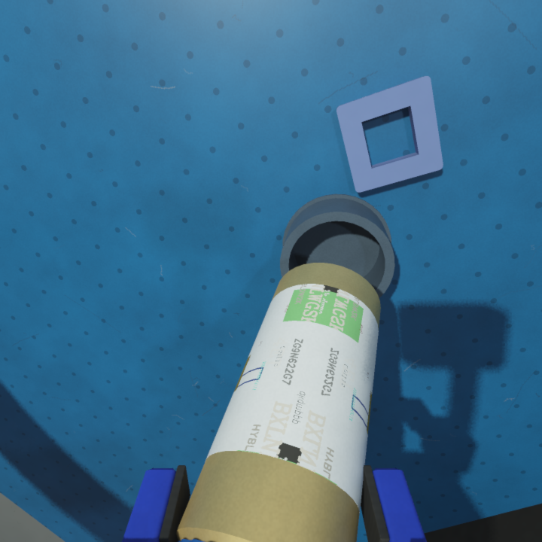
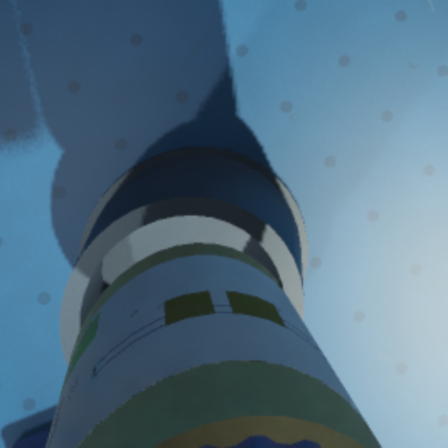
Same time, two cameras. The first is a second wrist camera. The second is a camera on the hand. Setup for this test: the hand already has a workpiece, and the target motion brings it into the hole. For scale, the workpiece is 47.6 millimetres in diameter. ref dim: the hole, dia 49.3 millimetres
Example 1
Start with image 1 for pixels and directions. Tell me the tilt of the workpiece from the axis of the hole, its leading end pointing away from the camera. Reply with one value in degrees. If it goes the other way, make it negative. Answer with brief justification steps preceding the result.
Leading end at (327, 300)
50 mm back along its center line: (303, 395)
If it were straight, that would be at (325, 373)
The difference has a component of 28.4 px further from the camera
At about 2.21 px/mm, that's 28.4 / 2.21 = 12.9 mm
Its tail end leans asin(12.9 / 50) = 15° that way, so its leading end points nearer to the camera
=> -15

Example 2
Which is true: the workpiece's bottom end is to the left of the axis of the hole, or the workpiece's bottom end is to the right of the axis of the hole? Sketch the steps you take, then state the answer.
Leading end at (327, 300), hole at (335, 266)
Gap along the axis ≈ 27.0 mm
Pushed straight in, it lands at (328, 275)
Its miss has a component of 7.6 px to the left
Scale that way ≈ 1.94 px/mm
Offset = 7.6 / 1.94 = 3.9 mm
=> Left

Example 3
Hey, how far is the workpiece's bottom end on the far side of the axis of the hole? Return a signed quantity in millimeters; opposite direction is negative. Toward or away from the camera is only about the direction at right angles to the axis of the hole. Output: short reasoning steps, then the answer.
Image 1: leading end at (327, 300), hole at (335, 266)
Image 2: leading end at (187, 362), hole at (184, 315)
Let g be the gap along the axis, d the offset away from image 1's camera, and s the offset to the right in image 1
s ≈ -3.9 mm
In image 1 it looks 15.5 mm out along the axis: 0.41 g + 0.91 d + 0.02 s = 15.5
In image 2 it looks 8.5 mm out along the axis: 0.5 g - 0.84 d + 0.21 s = 8.5
Solving: g = 27.0 mm, d = 5.0 mm
=> 5.0

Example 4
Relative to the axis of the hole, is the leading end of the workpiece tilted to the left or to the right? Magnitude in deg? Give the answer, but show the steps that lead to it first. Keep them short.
Leading end at (327, 300)
50 mm back along its center line: (303, 395)
If it were straight, that would be at (325, 373)
The difference has a component of 22.7 px to the left
At about 2.86 px/mm, that's 22.7 / 2.86 = 7.9 mm
Its tail end leans asin(7.9 / 50) = 9° that way, so its leading end points to the right
=> Right, 9°
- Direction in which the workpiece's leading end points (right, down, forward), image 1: [0.28, -0.64, 0.72]
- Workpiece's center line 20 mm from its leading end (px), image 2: (192, 395)
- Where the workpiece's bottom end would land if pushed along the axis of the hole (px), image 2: (199, 293)
